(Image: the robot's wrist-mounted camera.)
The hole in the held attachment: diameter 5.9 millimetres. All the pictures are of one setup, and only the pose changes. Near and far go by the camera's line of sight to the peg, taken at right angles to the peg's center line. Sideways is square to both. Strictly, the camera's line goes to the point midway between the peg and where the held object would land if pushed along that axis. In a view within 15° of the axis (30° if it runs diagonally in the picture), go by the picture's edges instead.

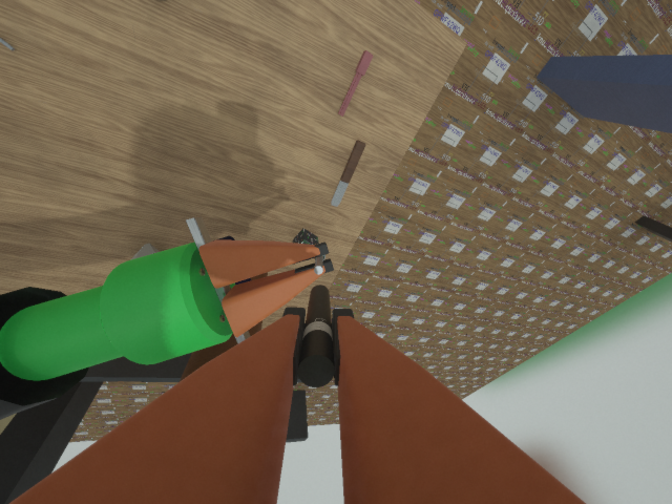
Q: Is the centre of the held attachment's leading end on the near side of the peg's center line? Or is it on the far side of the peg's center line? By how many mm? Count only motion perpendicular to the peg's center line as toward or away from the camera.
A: 6 mm to the far side
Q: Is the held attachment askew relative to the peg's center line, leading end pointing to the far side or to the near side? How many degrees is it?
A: 1.9° to the far side
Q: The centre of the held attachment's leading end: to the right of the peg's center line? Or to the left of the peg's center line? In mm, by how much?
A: 1 mm right
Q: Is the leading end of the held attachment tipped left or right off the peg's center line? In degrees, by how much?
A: 0.1° right
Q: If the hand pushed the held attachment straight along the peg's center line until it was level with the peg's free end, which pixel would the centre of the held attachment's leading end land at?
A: [320, 279]
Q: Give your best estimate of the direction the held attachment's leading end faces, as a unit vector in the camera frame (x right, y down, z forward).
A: [-0.05, -0.19, 0.98]

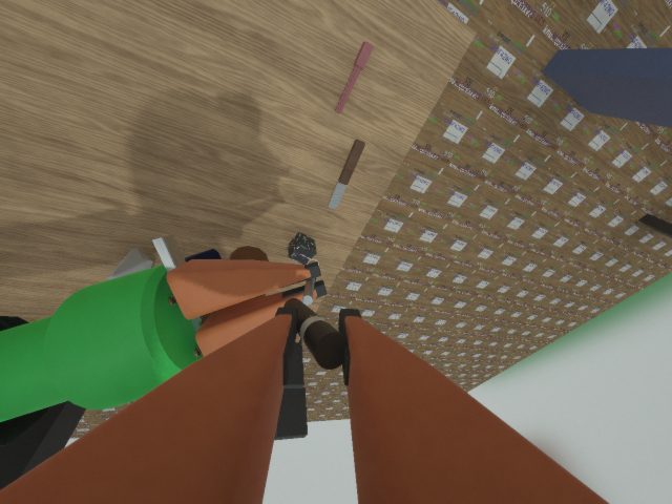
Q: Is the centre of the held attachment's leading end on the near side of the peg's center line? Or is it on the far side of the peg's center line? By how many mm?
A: 4 mm to the far side
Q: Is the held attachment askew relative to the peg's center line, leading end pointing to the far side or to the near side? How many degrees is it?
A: 18.4° to the far side
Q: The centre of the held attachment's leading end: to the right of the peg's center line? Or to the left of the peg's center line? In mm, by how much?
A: 6 mm left
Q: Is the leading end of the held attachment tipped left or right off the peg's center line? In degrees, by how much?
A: 14.4° left
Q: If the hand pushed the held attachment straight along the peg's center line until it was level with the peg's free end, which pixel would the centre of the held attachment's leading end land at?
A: [293, 305]
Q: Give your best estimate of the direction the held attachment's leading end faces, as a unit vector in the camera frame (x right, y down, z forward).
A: [-0.36, 0.02, 0.93]

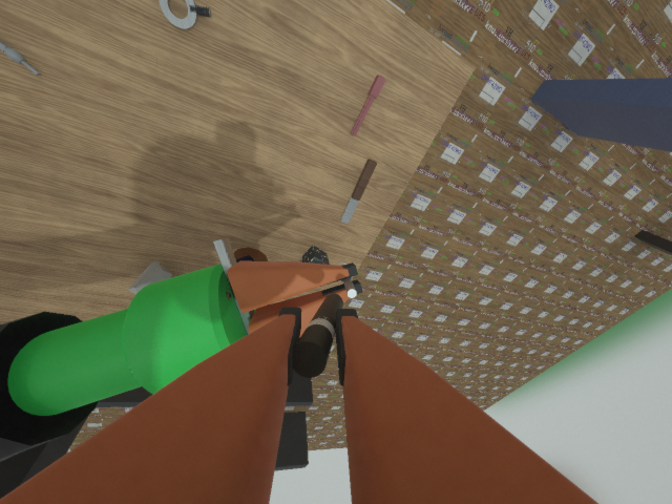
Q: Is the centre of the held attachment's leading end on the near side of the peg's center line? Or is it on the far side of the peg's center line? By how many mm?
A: 3 mm to the near side
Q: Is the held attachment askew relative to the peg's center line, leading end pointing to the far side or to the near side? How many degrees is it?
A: 8.4° to the far side
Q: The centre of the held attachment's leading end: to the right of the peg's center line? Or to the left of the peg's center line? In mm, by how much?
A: 11 mm left
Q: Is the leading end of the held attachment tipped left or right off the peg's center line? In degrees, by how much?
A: 7.6° right
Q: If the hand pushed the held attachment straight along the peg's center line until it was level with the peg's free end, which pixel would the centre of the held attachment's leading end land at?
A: [332, 293]
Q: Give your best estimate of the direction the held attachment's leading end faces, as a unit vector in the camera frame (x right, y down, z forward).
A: [0.11, -0.05, 0.99]

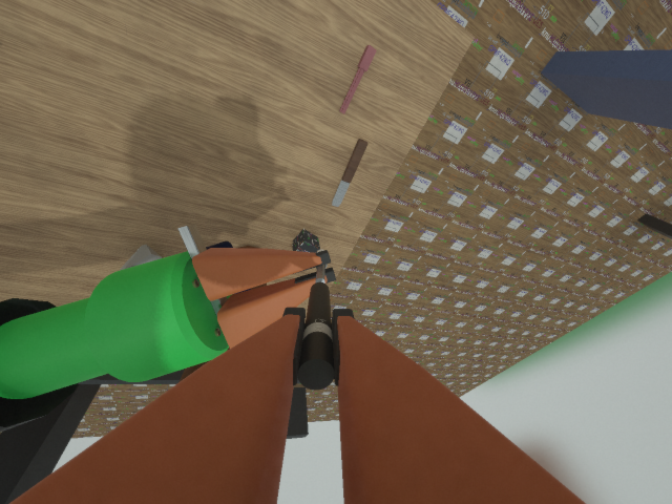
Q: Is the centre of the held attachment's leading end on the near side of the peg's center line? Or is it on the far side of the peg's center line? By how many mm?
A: 0 mm
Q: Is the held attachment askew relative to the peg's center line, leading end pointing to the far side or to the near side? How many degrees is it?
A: 0.0°
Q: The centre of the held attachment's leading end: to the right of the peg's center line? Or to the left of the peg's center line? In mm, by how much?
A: 0 mm
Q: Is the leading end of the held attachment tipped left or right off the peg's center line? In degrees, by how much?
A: 0.0°
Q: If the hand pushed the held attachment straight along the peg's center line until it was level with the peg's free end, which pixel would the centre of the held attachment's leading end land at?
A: [320, 282]
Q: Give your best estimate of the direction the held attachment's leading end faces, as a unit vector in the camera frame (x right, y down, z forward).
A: [-0.05, -0.23, 0.97]

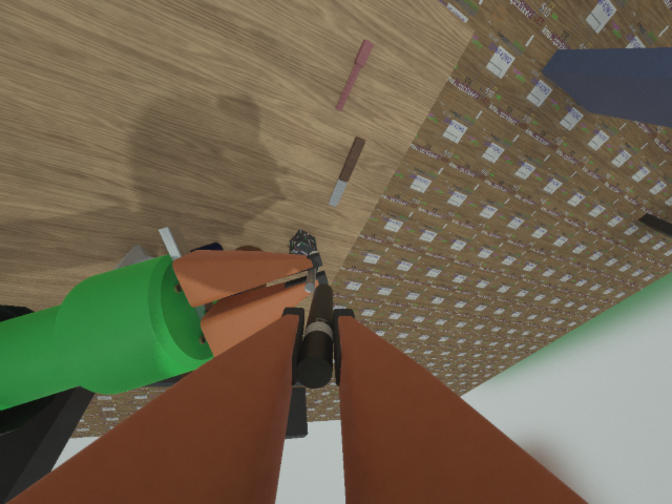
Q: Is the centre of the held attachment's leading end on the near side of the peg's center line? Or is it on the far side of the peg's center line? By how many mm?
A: 1 mm to the far side
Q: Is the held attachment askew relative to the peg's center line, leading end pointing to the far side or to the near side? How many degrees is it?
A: 1.5° to the far side
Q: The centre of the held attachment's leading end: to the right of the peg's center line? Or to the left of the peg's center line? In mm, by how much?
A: 7 mm right
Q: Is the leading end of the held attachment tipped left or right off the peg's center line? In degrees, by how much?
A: 2.6° right
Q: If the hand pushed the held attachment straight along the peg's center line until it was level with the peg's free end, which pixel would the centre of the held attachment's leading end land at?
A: [323, 289]
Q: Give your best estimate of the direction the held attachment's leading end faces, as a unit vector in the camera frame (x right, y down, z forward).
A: [-0.01, -0.21, 0.98]

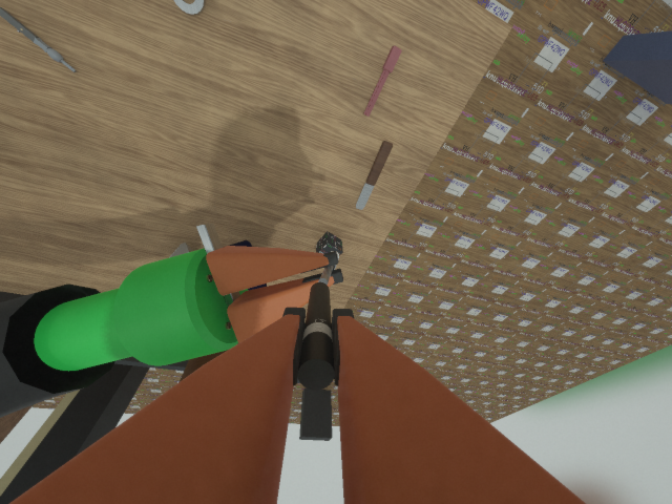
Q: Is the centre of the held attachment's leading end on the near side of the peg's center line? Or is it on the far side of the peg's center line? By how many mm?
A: 0 mm
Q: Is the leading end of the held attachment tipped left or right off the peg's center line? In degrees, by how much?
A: 7.6° left
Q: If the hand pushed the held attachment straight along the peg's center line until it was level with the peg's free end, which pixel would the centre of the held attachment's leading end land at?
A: [323, 282]
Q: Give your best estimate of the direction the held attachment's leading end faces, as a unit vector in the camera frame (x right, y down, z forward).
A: [-0.05, -0.23, 0.97]

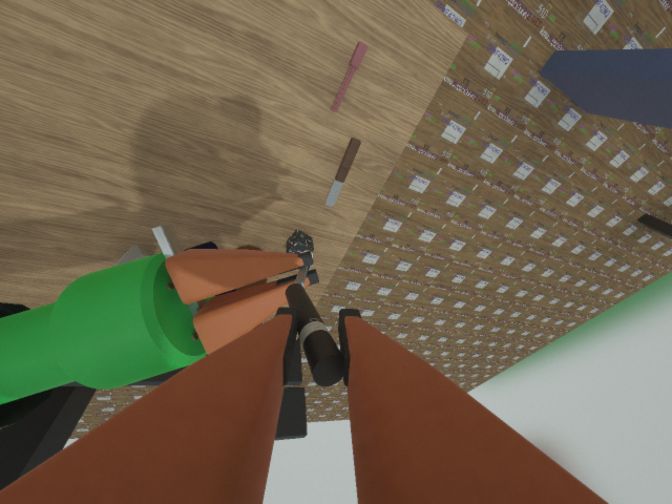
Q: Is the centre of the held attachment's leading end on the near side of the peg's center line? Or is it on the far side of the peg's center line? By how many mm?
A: 1 mm to the far side
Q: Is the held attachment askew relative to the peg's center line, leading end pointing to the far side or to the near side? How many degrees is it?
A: 5.2° to the far side
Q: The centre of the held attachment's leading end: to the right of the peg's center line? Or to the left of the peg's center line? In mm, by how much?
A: 1 mm left
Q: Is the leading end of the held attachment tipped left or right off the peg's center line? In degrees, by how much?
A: 15.6° left
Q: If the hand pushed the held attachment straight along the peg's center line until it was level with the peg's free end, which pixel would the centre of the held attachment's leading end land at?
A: [296, 286]
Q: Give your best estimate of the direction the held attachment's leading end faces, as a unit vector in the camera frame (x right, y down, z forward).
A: [-0.33, -0.22, 0.92]

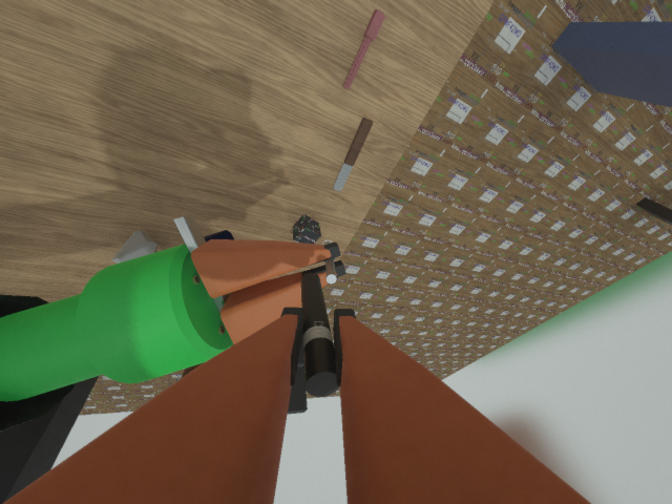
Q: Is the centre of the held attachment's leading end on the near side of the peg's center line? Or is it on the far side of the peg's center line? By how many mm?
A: 1 mm to the near side
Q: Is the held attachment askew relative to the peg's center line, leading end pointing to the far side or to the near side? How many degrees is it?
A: 5.6° to the near side
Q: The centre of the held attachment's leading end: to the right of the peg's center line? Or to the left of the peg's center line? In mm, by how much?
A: 11 mm left
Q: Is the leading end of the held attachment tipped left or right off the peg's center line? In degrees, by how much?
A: 5.8° left
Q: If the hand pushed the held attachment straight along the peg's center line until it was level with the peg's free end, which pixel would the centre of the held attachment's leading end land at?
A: [310, 278]
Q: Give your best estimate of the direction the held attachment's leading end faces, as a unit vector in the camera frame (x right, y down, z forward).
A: [-0.16, -0.39, 0.91]
